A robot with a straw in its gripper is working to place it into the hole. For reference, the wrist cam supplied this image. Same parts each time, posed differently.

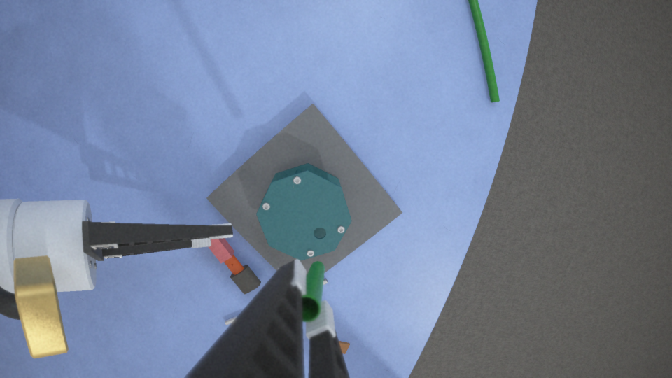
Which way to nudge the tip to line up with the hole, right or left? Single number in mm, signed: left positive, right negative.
-3
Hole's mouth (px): (319, 233)
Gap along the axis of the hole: 65 mm

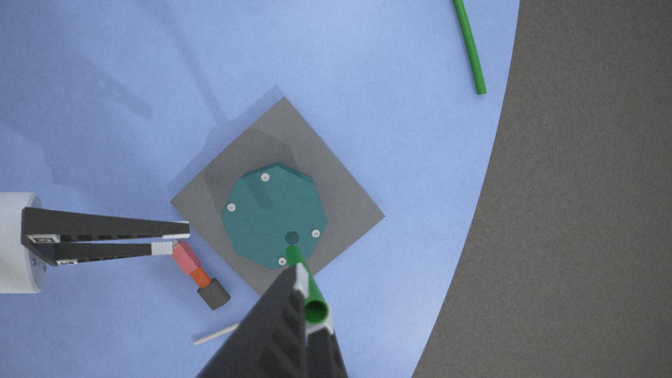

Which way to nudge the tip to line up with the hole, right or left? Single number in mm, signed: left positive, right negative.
0
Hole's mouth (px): (292, 237)
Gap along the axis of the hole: 30 mm

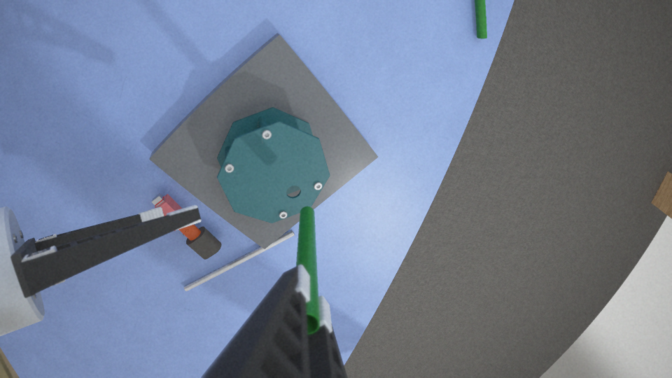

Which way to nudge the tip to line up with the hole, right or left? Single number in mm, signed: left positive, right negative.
3
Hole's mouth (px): (293, 192)
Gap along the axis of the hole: 30 mm

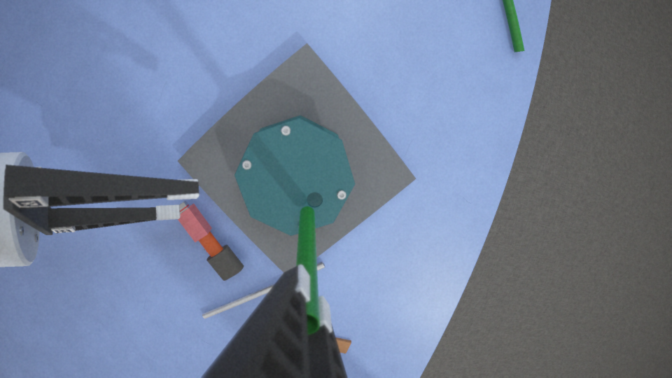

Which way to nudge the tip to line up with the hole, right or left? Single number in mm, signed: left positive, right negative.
-5
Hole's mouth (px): (314, 199)
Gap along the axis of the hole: 8 mm

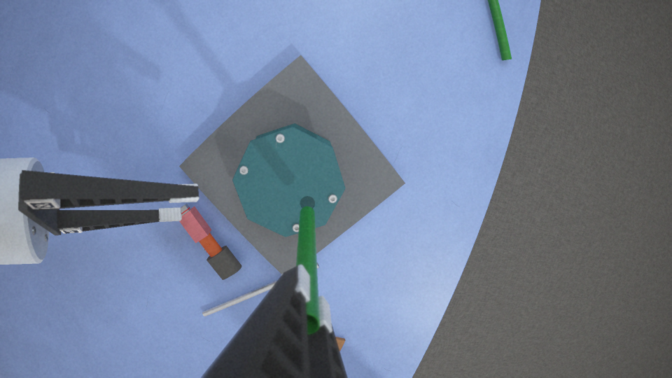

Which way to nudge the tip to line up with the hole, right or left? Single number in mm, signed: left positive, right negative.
0
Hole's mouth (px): (307, 203)
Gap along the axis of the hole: 22 mm

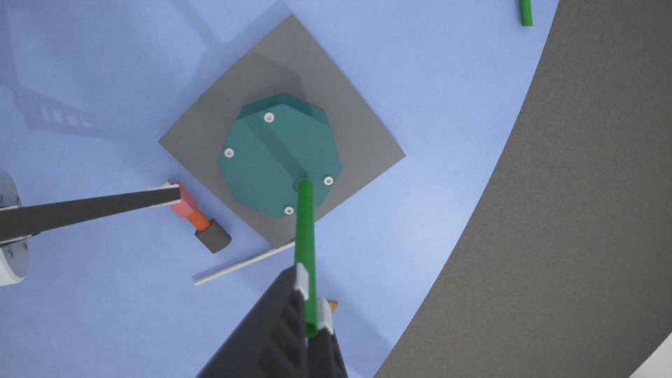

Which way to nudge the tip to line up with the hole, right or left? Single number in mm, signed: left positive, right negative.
3
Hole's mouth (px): (300, 185)
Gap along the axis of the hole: 6 mm
